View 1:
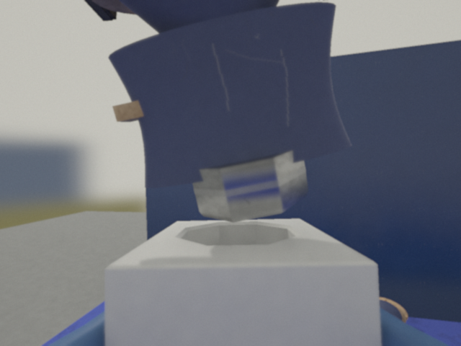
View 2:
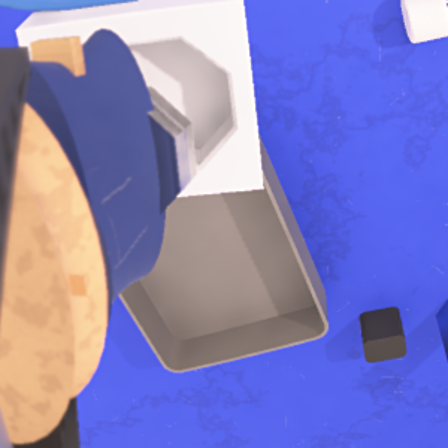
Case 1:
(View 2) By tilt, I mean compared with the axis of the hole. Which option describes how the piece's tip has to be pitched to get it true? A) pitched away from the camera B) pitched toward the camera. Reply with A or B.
B
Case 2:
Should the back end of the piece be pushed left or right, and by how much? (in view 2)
Right, 16°
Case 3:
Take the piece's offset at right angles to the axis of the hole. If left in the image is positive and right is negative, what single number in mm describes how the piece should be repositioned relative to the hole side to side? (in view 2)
-3.5 mm
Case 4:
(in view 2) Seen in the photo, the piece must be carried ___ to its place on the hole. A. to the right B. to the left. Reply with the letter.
A
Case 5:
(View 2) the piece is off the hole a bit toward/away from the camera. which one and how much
away, 6.3 mm
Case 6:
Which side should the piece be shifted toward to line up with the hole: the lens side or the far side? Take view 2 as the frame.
the lens side
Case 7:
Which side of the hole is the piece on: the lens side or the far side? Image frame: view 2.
the far side
